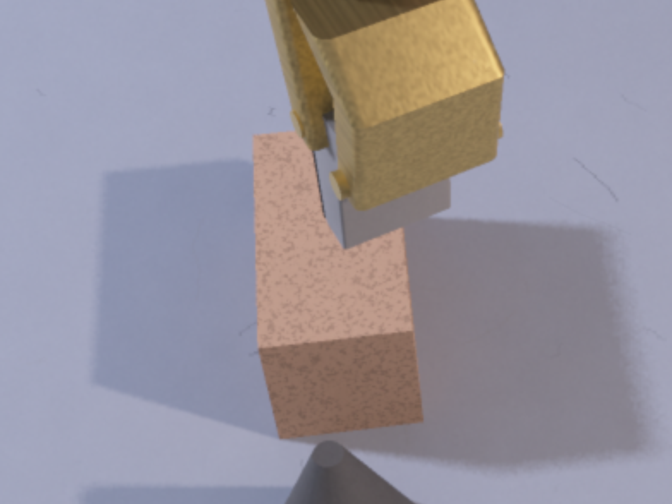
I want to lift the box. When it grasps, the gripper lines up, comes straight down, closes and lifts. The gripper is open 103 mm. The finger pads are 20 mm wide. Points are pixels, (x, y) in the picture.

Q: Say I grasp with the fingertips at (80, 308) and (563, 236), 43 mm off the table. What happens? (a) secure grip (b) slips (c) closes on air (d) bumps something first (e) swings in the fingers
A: c
